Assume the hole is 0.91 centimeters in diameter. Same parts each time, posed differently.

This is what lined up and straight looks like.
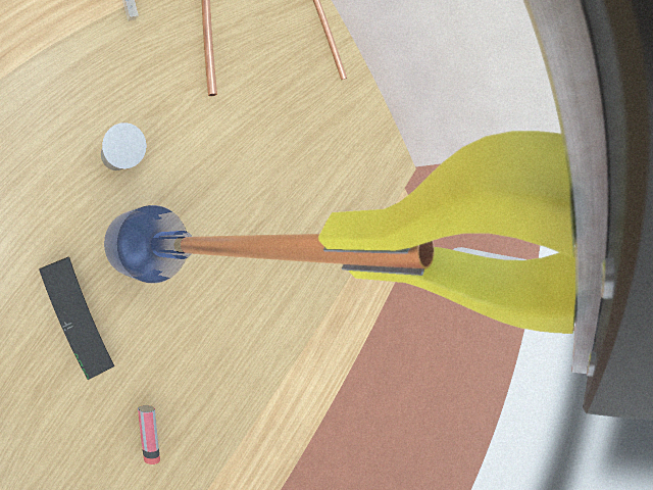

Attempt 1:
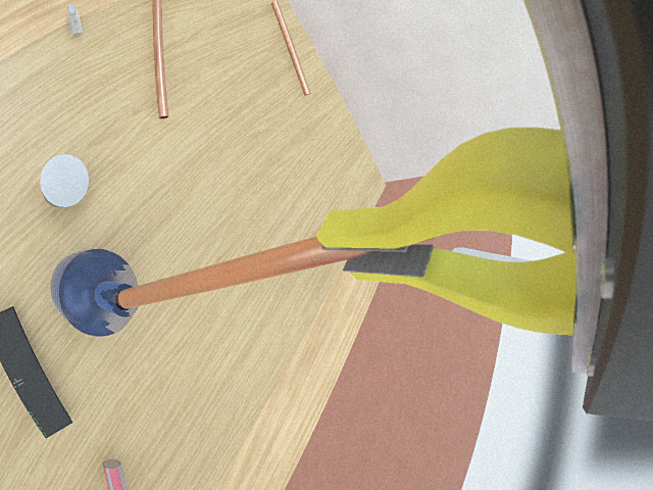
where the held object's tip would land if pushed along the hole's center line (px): (122, 298)

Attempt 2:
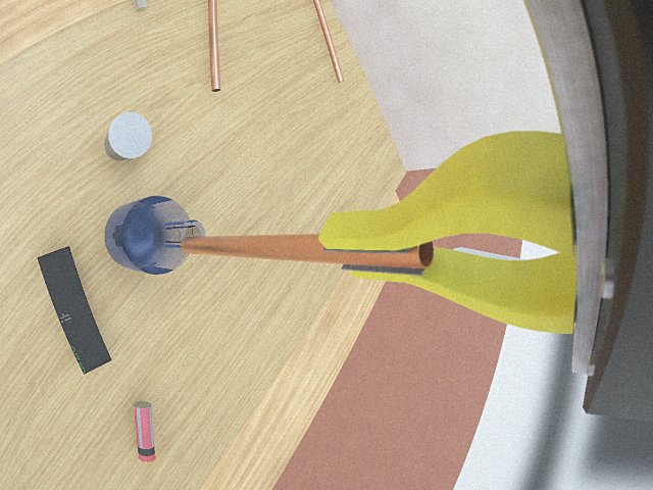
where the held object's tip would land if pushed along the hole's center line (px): (184, 245)

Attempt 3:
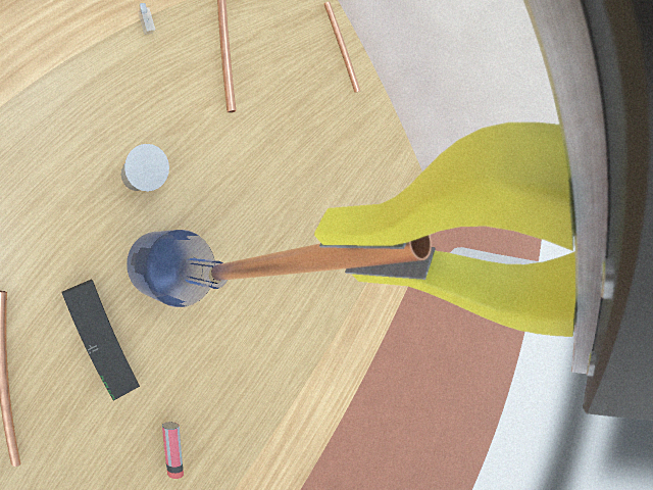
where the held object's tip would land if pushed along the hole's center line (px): (218, 272)
